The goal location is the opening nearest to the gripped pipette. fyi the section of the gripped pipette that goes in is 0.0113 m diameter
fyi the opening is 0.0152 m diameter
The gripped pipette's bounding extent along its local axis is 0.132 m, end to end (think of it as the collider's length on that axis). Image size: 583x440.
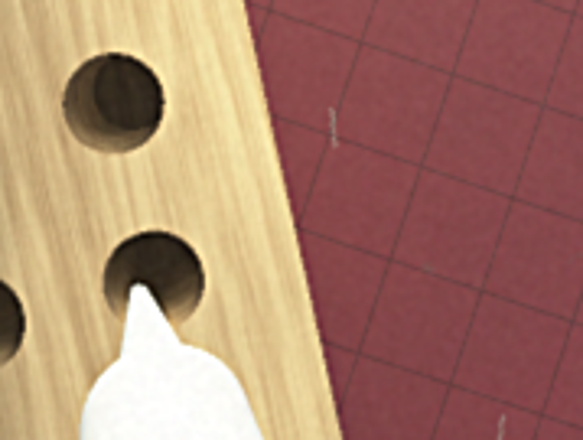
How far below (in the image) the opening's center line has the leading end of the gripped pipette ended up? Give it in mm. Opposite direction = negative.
0.7
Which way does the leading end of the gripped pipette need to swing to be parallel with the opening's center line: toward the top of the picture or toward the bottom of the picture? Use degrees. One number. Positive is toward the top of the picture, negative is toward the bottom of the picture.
-2.8
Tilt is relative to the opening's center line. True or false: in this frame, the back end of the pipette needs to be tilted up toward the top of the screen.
True
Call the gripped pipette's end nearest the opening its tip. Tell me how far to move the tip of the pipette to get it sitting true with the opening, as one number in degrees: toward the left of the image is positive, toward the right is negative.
-5.5°
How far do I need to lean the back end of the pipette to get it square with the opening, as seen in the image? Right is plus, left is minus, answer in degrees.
-5.5°
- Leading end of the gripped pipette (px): (138, 293)
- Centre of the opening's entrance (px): (153, 281)
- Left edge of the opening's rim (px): (102, 281)
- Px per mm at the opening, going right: 6.8
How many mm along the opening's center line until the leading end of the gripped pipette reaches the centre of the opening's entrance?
Hard to tell from nearly end-on: roughly 0 to 12 mm. A look from the side would settle it.
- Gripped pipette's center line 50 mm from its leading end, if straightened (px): (116, 392)
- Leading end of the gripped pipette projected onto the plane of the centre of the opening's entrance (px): (140, 286)
